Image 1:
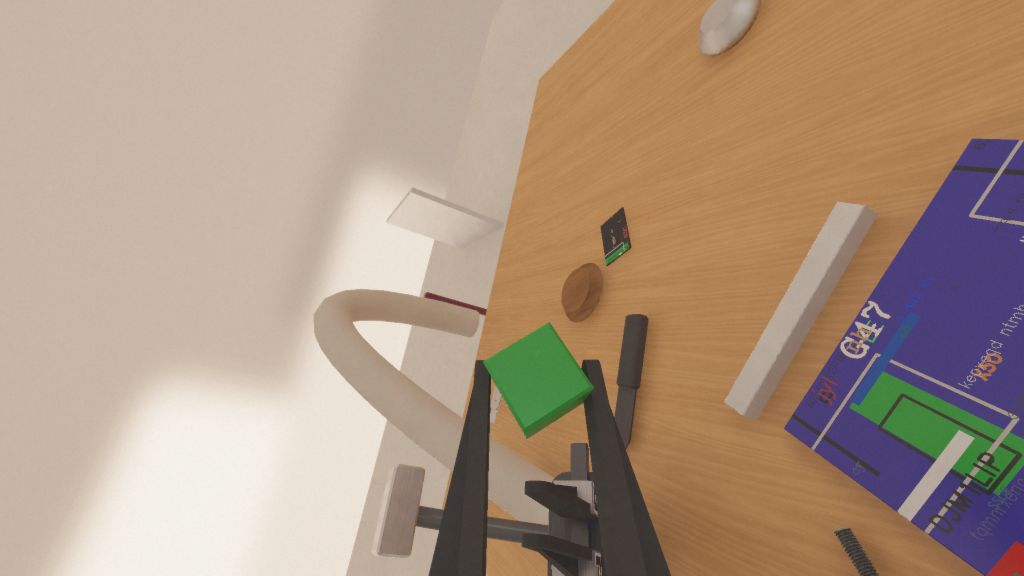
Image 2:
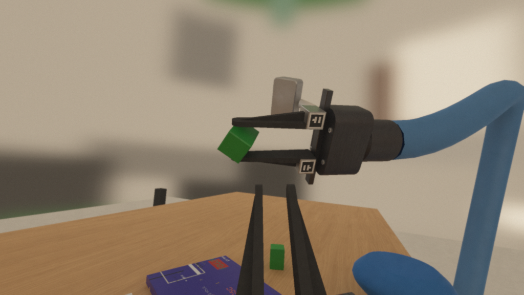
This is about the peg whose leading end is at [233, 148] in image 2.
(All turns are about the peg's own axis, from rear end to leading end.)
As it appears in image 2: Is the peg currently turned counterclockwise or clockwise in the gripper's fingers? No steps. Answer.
clockwise

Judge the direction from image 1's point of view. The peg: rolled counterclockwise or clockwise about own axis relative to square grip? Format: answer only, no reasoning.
counterclockwise

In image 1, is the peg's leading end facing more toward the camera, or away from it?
away

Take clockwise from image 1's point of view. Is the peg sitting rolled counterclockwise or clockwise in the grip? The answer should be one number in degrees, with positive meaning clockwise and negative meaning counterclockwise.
-30.4

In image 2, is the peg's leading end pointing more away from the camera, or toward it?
toward
